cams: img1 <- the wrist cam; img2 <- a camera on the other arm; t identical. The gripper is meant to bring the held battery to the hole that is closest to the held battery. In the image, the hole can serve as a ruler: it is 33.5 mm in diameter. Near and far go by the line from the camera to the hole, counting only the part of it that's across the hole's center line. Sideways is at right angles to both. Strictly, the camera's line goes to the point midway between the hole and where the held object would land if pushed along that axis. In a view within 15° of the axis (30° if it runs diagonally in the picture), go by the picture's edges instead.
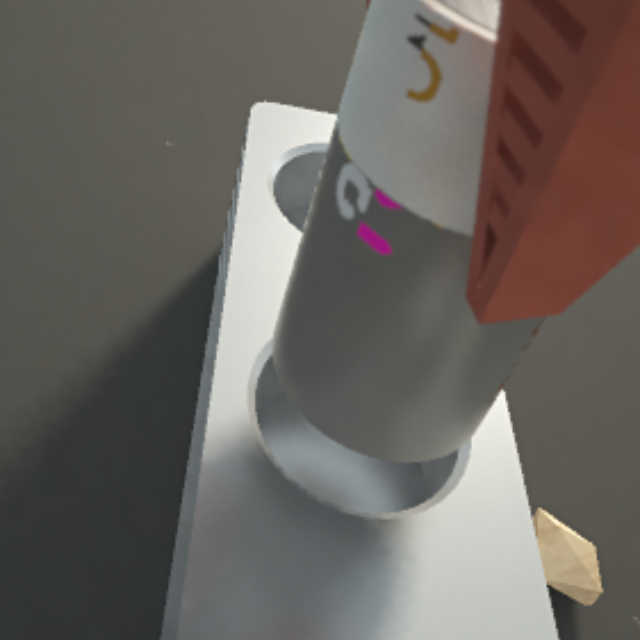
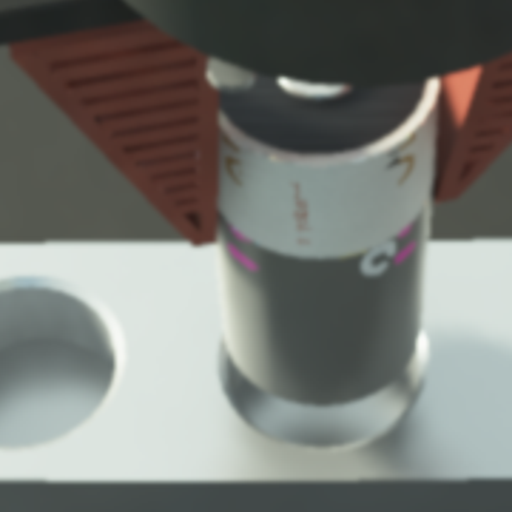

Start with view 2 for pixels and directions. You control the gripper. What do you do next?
It's lined up and straight, so guide it straight in.
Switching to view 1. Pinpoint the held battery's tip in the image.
(379, 361)
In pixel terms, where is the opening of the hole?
(360, 405)
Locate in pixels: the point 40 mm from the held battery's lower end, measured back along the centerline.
(472, 151)
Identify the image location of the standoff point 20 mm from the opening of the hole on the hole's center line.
(396, 324)
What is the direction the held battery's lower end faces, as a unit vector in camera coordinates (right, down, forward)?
[-0.19, 0.78, 0.60]
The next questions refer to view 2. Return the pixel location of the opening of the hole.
(322, 359)
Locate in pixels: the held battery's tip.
(322, 322)
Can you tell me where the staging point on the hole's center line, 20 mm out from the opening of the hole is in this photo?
(322, 292)
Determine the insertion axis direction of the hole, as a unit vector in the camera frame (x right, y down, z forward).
[-0.01, 0.60, 0.80]
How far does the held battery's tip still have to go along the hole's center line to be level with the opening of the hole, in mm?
11.3 mm
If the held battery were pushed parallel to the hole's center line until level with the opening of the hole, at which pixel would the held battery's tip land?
(323, 359)
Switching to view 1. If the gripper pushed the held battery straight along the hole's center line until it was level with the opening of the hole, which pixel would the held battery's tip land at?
(359, 405)
